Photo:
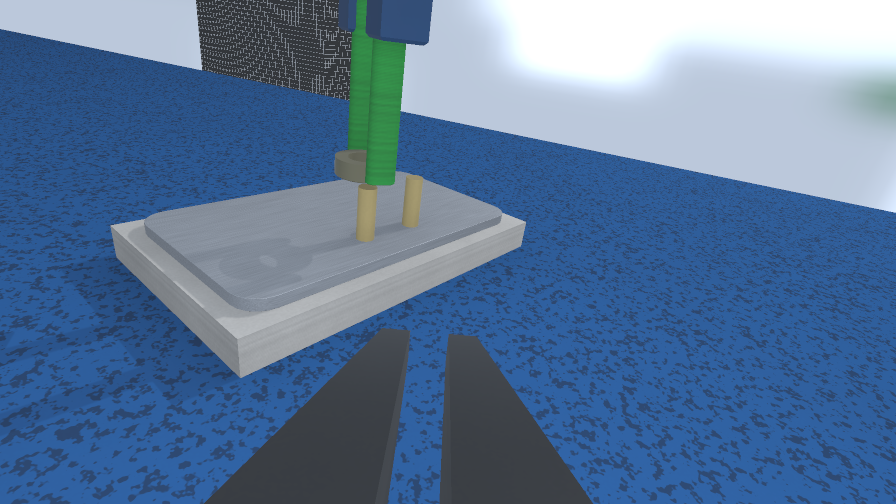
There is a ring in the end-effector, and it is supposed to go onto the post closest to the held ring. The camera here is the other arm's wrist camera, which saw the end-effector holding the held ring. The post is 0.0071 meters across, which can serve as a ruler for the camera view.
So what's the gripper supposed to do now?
It's lined up and straight, so slide it straight on.
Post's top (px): (367, 186)
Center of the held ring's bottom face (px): (364, 174)
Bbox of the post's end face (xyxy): [358, 183, 377, 190]
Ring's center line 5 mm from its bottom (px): (365, 161)
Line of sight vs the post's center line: 72°
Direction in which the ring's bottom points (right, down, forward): [-0.13, 0.90, 0.43]
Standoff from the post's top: 5.0 mm
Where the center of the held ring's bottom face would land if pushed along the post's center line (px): (363, 187)
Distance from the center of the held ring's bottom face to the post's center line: 2.0 mm
